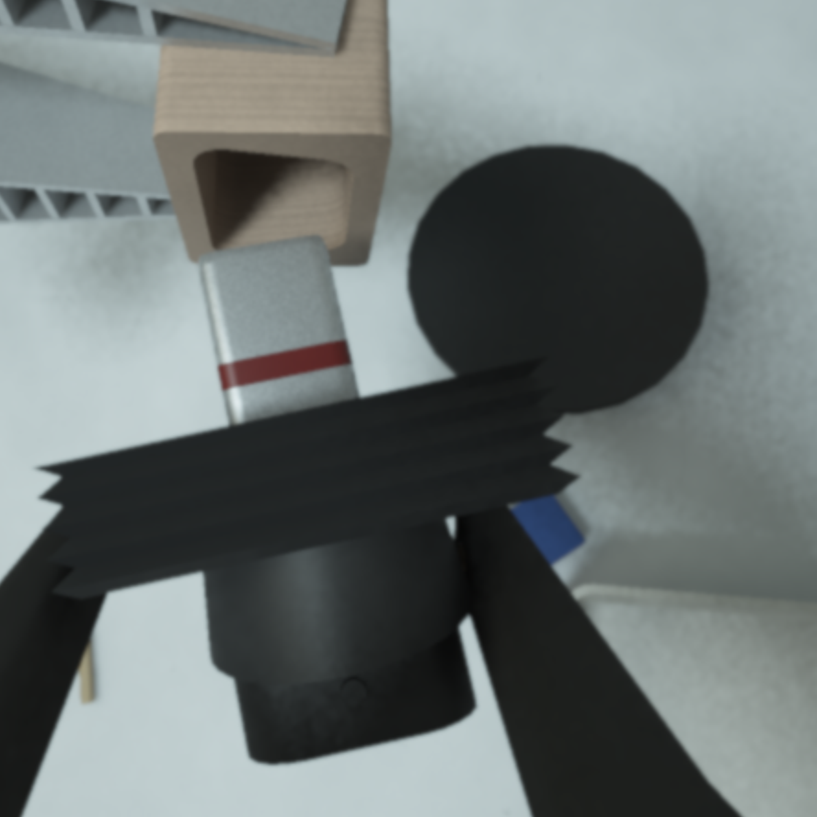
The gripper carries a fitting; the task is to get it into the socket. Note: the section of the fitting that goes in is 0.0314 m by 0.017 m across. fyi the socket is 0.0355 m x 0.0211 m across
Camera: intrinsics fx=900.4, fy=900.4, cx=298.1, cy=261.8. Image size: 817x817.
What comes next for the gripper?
Swing the fitting's rear end 13 degrees left and 12 degrees toward the camera, pivoting on its tip. Twist it 2 degrees clockwise, as seen from its rear end. Shift the fitting 2.7 mm toward the camera. Then slide it straight in.
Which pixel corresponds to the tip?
x=265, y=261
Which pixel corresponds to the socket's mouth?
x=276, y=209
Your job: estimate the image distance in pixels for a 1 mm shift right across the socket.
6.9
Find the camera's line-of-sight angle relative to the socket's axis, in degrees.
65 degrees
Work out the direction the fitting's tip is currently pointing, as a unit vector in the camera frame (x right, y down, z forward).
[-0.21, -0.96, 0.17]
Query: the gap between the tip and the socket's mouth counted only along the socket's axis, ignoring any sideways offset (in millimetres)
7.0 mm
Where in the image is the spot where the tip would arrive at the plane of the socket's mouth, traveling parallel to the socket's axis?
x=266, y=217
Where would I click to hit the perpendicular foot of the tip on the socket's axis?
x=275, y=254
